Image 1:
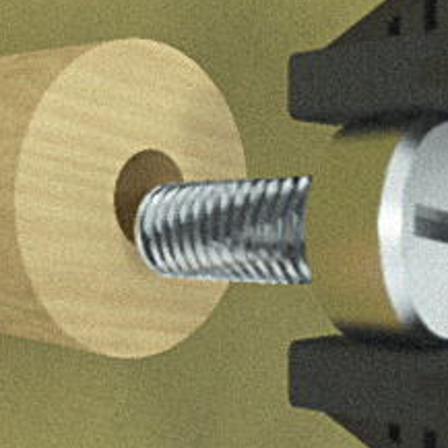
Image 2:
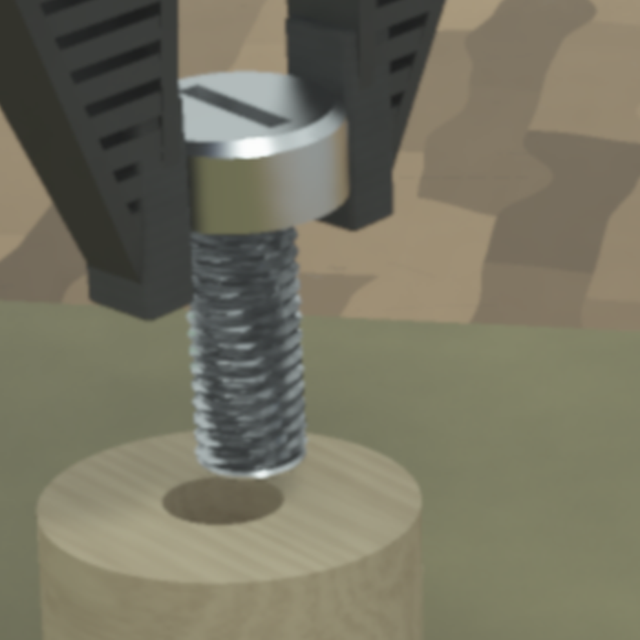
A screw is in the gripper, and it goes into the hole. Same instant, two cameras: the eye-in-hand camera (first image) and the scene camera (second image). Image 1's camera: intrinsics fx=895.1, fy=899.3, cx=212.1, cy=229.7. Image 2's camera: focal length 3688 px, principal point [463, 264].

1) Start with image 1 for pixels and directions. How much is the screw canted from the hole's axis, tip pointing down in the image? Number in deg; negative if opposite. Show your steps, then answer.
Tip at [167, 230]
50 mm back along its center line: [437, 230]
If it were straight, that would be at [440, 249]
The difference has a component of 18.7 px up in the image
At about 7.79 px/mm, that's 18.7 / 7.79 = 2.4 mm
Its back end leans asin(2.4 / 50) = 3° that way, so its tip points down in the image
Final answer: 3
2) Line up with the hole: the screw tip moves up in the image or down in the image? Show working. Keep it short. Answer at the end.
Tip at [167, 230], hole at [151, 199]
Gap along the axis ≈ 5.0 mm
Pushed straight in, it lands at [146, 228]
Its miss has a component of 29.9 px down in the image
Scale that way ≈ 5.89 px/mm
Offset = 29.9 / 5.89 = 5.1 mm
Final answer: Up
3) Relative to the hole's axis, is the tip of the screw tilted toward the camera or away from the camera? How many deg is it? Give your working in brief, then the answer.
Tip at [167, 230]
50 mm back along its center line: [437, 230]
If it were straight, that would be at [440, 249]
The difference has a component of 3.2 px toward the camera
At about 3.75 px/mm, that's 3.2 / 3.75 = 0.9 mm
Its back end leans asin(0.9 / 50) = 1° that way, so its tip points away from the camera
Final answer: Away, 1°
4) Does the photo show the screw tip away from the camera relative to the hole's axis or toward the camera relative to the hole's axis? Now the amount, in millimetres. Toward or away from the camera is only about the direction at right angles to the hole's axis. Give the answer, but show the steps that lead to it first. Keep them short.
Image 1: tip at [167, 230], hole at [151, 199]
Image 2: tip at [252, 458], hole at [223, 500]
Let g be the gap along the axis, d the offset away from image 1's camera, and s the offset downward in image 1
s ≈ 5.1 mm
In image 1 it looks 2.8 mm out along the axis: 0.69 g + 0.72 d - 0.02 s = 2.8
In image 2 it looks 4.2 mm across the axis (right is positive): -0.68 d + 0.73 s = 4.2
Solving: g = 4.9 mm, d = -0.7 mm
Final answer: Toward, 0.7 mm
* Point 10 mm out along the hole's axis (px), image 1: [193, 200]
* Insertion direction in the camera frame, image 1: [-0.74, -0.05, 0.67]
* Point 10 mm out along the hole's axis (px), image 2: [221, 434]
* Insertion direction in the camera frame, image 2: [0.01, 0.94, 0.34]
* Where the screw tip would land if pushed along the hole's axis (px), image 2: [253, 491]
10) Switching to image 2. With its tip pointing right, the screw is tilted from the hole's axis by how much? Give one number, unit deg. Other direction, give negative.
1
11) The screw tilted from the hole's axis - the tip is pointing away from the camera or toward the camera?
Away
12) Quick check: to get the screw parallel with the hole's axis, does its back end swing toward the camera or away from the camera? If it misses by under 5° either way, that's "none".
none
